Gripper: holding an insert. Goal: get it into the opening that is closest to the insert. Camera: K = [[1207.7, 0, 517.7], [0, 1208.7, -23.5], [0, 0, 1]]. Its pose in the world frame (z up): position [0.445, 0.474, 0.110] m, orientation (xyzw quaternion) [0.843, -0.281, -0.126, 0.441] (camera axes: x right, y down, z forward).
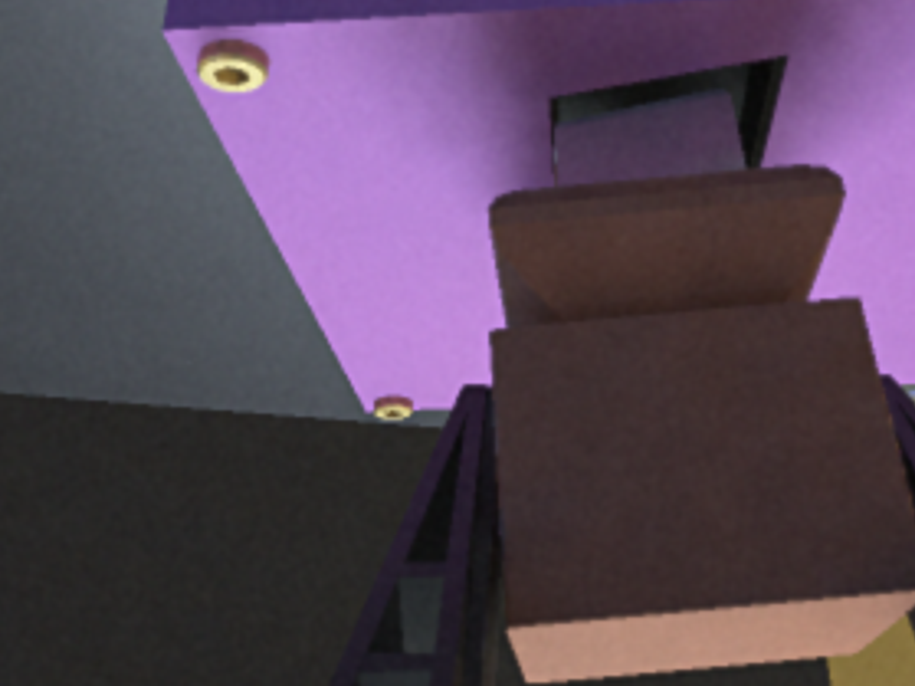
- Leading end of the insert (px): [635, 168]
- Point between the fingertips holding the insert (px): [675, 421]
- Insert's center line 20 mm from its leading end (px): [660, 340]
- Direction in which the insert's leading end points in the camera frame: [-0.07, -0.80, 0.59]
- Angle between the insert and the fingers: 40°
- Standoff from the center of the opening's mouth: 2 mm
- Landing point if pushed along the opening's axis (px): [633, 156]

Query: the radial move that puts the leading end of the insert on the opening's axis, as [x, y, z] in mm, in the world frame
[2.2, -2.0, 0.0]

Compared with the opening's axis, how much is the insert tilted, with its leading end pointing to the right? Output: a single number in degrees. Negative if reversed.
-2

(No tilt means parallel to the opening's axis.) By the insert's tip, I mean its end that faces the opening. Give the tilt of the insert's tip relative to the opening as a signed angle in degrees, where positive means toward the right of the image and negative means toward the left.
-2°

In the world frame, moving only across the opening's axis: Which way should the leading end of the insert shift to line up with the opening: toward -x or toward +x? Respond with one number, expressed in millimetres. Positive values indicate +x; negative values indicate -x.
2

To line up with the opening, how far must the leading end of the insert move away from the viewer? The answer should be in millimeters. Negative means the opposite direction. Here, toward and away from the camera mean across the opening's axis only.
1

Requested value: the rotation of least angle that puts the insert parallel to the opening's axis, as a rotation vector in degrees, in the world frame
[-1, -2, 0]

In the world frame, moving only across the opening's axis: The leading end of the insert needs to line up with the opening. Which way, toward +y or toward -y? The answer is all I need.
-y
